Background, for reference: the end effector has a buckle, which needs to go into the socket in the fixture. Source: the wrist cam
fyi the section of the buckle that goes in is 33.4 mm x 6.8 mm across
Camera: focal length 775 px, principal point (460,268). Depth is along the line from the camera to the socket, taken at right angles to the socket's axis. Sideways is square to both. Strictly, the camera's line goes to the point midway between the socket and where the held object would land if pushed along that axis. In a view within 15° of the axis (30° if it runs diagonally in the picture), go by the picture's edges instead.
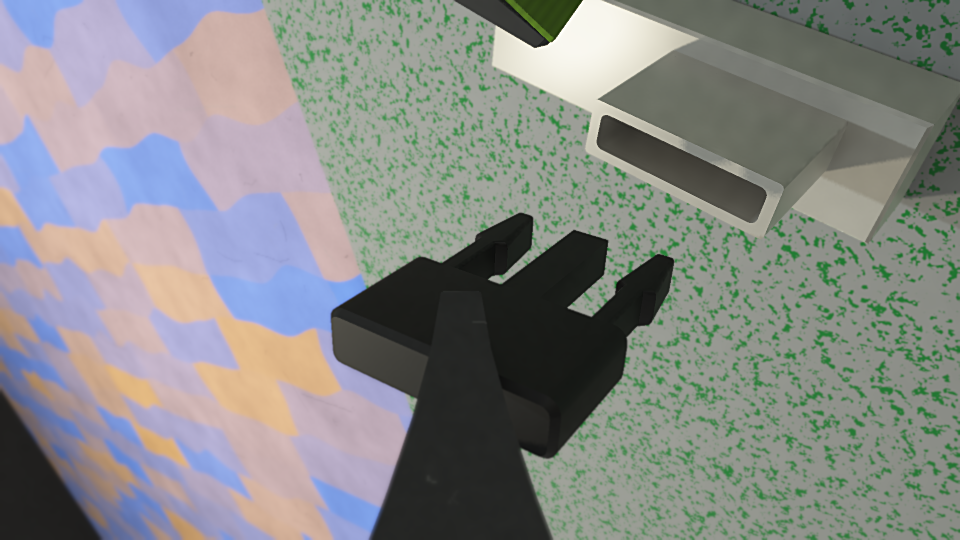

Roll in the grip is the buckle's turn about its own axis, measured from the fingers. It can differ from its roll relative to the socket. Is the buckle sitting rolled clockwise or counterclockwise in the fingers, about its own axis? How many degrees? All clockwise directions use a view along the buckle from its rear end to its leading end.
Counterclockwise, 6°
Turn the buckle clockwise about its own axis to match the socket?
Yes
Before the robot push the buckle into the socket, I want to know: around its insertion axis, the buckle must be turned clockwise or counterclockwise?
Clockwise
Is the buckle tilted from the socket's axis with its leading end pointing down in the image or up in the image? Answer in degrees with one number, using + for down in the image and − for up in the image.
+1
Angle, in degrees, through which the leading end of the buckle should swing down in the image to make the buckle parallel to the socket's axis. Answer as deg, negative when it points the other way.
-1
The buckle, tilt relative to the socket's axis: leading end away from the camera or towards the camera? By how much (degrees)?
Away, 12°
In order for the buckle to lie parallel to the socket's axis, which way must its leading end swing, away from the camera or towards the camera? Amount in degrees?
Towards, 12°
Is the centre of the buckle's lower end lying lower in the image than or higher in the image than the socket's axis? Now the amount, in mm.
Lower, 2 mm
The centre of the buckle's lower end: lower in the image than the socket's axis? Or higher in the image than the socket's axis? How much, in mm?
Lower, 2 mm
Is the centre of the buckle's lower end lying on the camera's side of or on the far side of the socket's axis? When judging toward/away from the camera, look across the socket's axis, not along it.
Far side
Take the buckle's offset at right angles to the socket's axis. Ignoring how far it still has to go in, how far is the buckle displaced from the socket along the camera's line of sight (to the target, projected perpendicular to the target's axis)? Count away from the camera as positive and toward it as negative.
+7 mm
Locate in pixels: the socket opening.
(675,167)
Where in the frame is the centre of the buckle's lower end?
(590,251)
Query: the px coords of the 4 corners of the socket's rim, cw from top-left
(602,112), (769,190), (754,225), (595,146)
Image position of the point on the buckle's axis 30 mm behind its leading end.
(498,326)
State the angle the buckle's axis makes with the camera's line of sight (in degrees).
35°
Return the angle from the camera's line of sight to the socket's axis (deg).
39°
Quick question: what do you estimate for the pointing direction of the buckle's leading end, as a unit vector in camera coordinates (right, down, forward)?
[0.57, -0.39, 0.72]
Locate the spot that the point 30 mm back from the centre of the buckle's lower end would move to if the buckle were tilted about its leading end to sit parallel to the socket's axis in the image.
(480,344)
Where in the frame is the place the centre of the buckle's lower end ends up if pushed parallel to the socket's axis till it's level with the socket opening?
(657,194)
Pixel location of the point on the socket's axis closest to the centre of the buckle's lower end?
(606,224)
